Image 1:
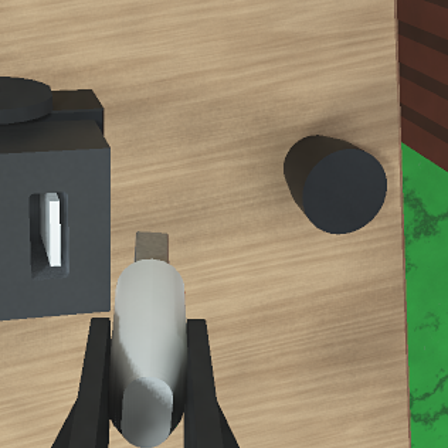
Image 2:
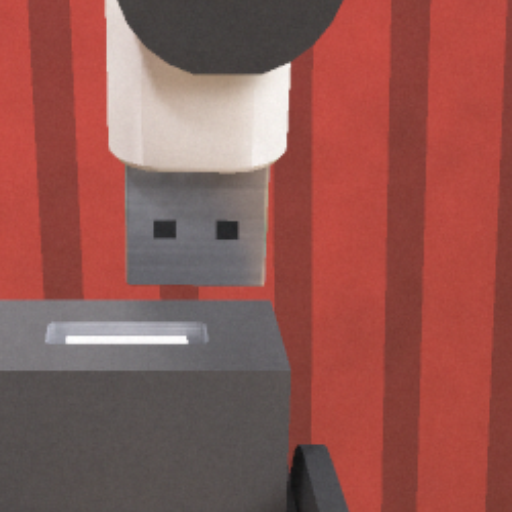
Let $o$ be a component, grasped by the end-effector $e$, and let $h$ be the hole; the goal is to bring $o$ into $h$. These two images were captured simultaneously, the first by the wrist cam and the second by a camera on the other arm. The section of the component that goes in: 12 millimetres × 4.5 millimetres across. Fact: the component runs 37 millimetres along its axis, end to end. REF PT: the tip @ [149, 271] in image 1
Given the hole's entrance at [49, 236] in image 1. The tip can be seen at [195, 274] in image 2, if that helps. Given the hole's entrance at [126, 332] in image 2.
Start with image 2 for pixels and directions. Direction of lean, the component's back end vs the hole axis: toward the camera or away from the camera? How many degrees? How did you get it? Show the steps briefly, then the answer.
If it were straight, the component would be seen about 73° from end-on
It's seen about 60° from end-on
Its back end leans 73 - 60 = 13° toward the camera, so its tip points away from the camera
Answer: 13 deg toward
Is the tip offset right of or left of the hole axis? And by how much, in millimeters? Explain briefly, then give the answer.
Tip at [195, 274], hole at [126, 332]
Gap along the axis ≈ 0.6 mm
Pushed straight in, it lands at [195, 281]
Its miss has a component of 67.9 px right
Scale that way ≈ 11.95 px/mm
Offset = 67.9 / 11.95 = 5.7 mm
Answer: 5.7 mm right
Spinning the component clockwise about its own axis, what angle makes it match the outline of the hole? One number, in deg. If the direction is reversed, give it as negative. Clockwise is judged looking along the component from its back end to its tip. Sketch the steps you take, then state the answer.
Across its tip, its midline runs from [127, 273] to [263, 275]
Matched to the hole, that would run from [127, 275] to [263, 274]
So it's rolled about 3° clockwise
Answer: -3
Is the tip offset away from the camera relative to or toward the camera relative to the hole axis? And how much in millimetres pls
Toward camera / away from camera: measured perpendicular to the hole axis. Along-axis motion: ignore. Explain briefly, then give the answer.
Image 2: tip at [195, 274], hole at [126, 332]
Image 1: tip at [149, 271], hole at [49, 236]
Let g be the gap along the axis, d the offset away from image 2's camera, and s the offset to the right in image 2
s ≈ 5.7 mm
In image 2 it looks 5.1 mm out along the axis: 0.94 g + 0.33 d - 0.01 s = 5.1
In image 1 it looks 11.7 mm across the axis (right is positive): 0.95 d - 0.3 s = 11.7
Solving: g = 0.5 mm, d = 14.1 mm
Answer: 14.1 mm away
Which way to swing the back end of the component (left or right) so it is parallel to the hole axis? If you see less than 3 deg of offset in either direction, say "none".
none
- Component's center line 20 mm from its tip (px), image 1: [148, 338]
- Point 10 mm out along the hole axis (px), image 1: [59, 267]
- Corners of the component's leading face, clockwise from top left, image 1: [136, 230], [168, 232], [162, 310], [130, 308]
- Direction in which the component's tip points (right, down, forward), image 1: [0.00, -0.39, 0.92]
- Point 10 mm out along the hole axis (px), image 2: [126, 210]
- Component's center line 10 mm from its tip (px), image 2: [196, 172]
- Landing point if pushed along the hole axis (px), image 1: [148, 269]
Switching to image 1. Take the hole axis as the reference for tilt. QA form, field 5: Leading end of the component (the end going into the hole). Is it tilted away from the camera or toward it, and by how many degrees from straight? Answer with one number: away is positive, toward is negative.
5°
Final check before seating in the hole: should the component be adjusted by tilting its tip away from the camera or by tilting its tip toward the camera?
It should be adjusted by tilting its tip 5° toward the camera.
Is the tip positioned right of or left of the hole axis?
Right
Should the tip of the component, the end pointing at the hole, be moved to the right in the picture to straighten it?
No
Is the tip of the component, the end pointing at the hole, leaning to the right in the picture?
Yes
